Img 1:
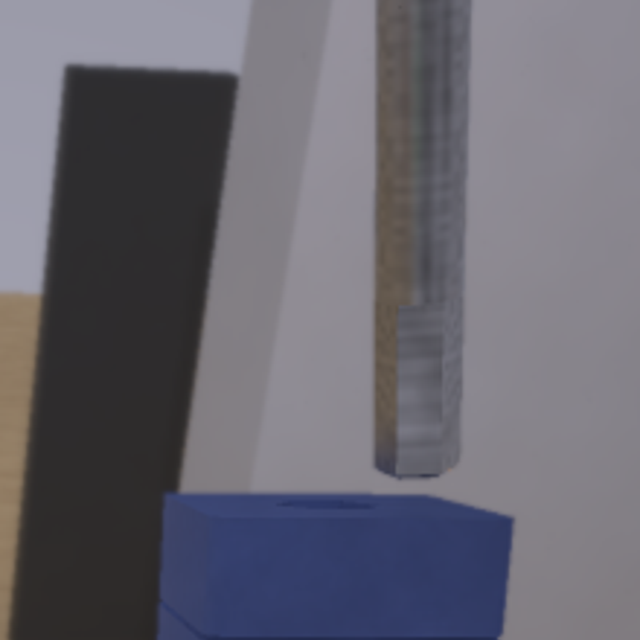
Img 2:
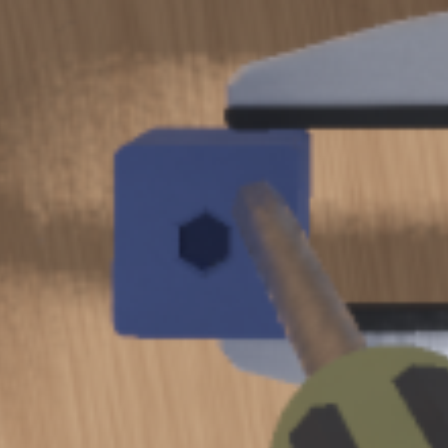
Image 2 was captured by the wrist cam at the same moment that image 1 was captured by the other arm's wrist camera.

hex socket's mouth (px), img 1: (327, 504)
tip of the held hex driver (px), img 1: (416, 469)
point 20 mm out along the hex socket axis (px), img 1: (352, 162)
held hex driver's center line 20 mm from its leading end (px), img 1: (421, 106)
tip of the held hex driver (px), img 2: (256, 204)
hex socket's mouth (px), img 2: (204, 243)
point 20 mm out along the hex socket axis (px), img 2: (182, 270)
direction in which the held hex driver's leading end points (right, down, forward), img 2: [0.00, -0.42, 0.91]
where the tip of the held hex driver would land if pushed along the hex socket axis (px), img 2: (258, 202)
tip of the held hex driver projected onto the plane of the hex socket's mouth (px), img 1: (412, 512)
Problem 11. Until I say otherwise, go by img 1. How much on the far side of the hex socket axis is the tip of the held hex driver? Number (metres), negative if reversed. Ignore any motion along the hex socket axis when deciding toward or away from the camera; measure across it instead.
-0.004
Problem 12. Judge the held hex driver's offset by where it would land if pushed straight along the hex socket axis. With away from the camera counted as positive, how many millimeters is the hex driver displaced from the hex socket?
-4 mm
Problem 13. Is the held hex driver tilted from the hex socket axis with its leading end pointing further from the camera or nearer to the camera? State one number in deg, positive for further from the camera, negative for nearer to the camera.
13
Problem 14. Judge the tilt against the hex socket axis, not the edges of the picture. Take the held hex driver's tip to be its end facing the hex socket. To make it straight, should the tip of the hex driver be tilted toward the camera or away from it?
The tip should be tilted 13° toward the camera.
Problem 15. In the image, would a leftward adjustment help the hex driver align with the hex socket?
Yes
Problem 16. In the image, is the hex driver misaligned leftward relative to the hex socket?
No
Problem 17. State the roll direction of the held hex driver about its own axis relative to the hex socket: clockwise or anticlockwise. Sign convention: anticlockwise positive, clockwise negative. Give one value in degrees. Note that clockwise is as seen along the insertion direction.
-15
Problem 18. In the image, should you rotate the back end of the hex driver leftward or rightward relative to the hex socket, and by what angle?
Rightward, 4°
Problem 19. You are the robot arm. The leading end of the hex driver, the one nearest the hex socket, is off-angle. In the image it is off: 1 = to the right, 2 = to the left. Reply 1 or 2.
1
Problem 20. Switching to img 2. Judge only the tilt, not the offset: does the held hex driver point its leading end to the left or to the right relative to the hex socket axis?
left
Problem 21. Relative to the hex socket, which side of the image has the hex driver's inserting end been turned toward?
Left
